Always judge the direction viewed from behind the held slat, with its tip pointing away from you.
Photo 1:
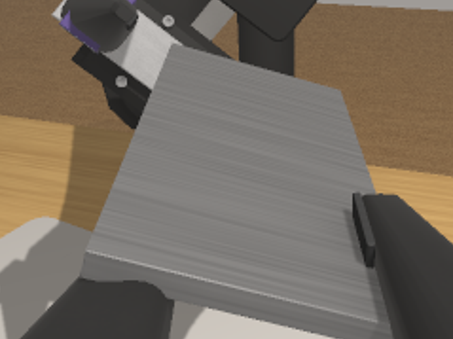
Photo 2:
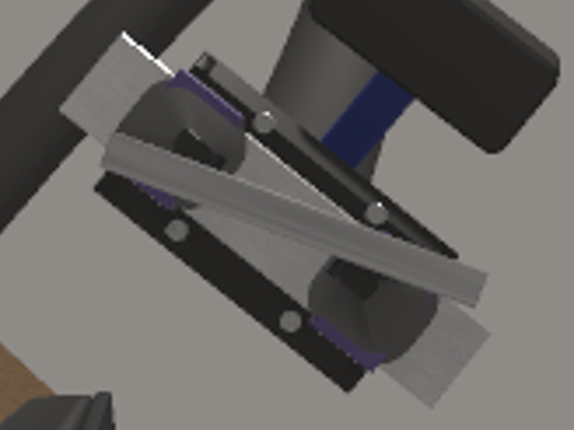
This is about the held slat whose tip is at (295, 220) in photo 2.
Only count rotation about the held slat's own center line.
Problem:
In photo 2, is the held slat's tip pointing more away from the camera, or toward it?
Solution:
Toward
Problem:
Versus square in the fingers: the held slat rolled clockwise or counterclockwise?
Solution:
Clockwise
